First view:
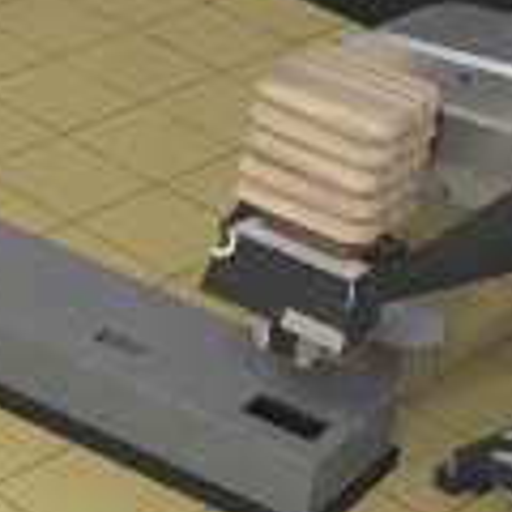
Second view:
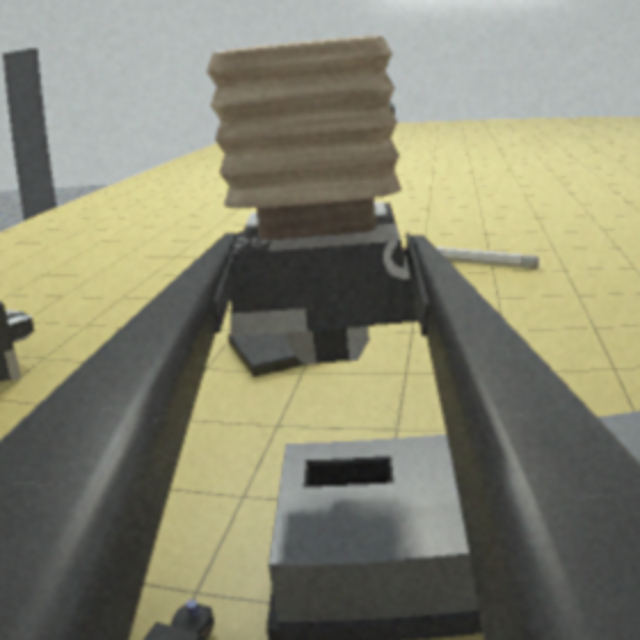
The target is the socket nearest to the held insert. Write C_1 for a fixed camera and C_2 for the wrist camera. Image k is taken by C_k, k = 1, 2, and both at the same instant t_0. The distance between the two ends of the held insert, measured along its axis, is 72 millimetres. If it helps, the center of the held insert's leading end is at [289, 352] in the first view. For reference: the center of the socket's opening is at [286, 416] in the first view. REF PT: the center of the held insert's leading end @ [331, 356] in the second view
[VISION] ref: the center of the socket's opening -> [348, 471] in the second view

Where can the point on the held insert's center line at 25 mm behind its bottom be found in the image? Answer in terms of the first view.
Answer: [310, 261]
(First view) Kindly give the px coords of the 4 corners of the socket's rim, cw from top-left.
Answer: [243, 409], [263, 394], [329, 423], [310, 439]
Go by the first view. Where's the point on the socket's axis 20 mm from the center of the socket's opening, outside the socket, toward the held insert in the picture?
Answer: [299, 348]
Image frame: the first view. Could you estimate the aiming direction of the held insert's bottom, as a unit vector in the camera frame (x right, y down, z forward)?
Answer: [-0.15, 0.89, 0.43]
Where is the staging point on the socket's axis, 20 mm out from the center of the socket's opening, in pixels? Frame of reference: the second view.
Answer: [343, 398]
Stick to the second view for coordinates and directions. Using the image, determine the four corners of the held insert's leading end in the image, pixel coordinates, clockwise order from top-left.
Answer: [305, 352], [357, 348], [358, 361], [304, 365]
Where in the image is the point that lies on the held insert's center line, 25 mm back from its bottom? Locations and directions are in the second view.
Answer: [321, 257]
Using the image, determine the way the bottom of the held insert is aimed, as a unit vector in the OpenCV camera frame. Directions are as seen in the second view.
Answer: [0.09, 0.96, 0.28]
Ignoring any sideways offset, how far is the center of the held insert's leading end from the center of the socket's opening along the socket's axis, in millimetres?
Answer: 25 mm
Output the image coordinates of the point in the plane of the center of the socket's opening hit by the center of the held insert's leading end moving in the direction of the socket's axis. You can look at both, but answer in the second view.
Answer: [337, 445]
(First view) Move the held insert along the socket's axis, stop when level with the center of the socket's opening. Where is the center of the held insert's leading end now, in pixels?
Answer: [272, 439]
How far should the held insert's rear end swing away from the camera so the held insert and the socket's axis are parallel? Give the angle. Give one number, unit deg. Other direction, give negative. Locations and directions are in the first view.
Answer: -2.4
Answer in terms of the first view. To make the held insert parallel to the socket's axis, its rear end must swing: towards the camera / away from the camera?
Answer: Towards
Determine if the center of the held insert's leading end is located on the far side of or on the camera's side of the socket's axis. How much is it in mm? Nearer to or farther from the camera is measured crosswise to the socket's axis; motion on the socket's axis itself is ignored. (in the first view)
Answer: 12 mm to the camera's side
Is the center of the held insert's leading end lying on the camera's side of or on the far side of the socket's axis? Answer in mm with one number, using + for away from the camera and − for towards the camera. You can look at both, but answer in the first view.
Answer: -12
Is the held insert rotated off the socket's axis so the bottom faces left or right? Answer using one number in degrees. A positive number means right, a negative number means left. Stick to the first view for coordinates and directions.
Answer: -2.2
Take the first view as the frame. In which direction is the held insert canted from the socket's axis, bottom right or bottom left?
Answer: Left
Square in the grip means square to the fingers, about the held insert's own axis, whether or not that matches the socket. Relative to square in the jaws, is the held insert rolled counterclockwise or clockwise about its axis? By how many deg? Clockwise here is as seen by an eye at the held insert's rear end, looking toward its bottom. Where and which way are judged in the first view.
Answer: 0.2° clockwise
